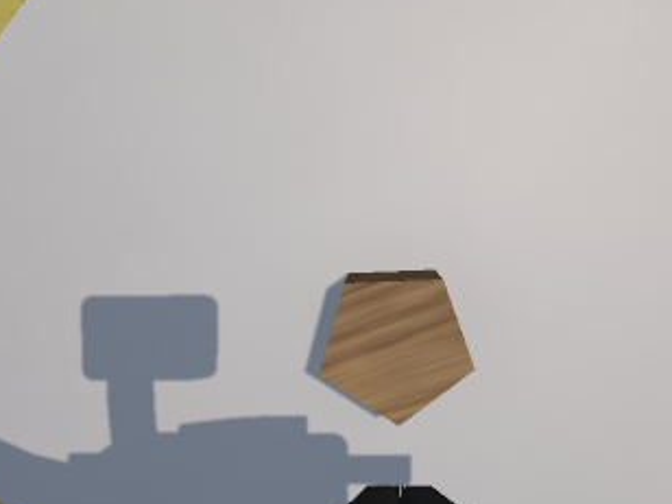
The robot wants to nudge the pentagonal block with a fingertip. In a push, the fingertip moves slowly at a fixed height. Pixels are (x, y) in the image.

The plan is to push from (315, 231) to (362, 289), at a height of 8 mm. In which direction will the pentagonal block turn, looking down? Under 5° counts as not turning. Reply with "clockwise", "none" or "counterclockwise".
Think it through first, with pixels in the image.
In the image, it goes mostly down.
The center of mass is at (394, 338). Projected to the push's height, it's at (394, 333).
The push's line passes through the center of mass.
Pushing down, through the center of mass, slides it with almost no turn.
Answer: none
